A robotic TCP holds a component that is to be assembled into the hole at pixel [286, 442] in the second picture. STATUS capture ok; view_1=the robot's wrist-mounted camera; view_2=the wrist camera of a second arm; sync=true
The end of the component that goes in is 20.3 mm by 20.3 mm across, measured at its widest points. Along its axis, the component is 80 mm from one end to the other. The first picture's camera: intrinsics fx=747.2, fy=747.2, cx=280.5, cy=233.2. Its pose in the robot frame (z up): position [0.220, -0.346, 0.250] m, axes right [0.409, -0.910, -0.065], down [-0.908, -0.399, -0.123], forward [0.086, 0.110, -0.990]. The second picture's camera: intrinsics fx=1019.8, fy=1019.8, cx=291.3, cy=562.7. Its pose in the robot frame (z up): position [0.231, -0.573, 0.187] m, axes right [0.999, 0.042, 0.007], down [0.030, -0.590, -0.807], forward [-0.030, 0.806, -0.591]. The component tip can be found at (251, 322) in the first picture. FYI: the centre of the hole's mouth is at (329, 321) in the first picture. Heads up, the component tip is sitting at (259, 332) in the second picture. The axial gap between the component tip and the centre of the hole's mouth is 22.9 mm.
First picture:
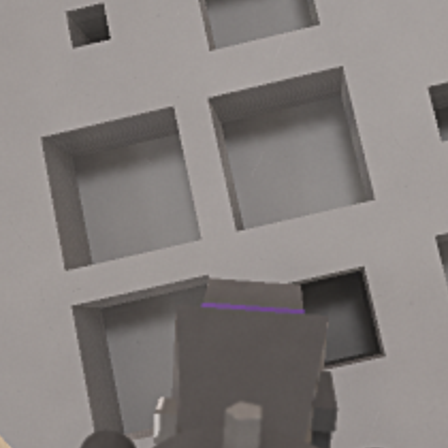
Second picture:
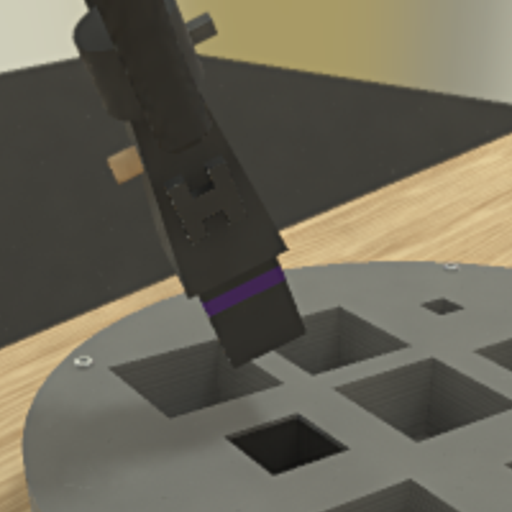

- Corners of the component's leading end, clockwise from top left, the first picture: (211, 278), (298, 285), (290, 364), (207, 358)
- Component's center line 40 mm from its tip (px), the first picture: (245, 408)
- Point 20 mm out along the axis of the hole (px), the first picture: (329, 320)
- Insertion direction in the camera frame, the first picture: [0.07, 0.12, 0.99]
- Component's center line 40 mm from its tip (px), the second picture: (199, 194)
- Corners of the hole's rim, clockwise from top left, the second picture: (227, 437), (297, 414), (346, 448), (274, 473)
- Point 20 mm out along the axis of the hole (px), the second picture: (286, 371)
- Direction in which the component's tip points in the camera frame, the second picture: [0.32, 0.63, 0.71]
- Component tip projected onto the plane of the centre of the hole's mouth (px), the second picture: (260, 412)
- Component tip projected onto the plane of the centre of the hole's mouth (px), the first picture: (261, 322)
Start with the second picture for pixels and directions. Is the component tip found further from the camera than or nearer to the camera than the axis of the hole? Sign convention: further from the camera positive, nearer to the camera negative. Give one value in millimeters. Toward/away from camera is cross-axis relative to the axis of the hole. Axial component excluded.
16.3
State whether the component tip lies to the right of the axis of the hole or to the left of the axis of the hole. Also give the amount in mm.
Left, 6.7 mm
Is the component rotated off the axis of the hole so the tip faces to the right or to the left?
Right
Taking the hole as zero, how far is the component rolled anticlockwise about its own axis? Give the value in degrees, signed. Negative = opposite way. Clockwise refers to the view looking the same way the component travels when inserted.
-18
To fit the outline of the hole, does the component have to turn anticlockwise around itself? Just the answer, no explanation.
Yes
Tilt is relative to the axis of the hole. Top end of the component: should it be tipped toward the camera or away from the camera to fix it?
away
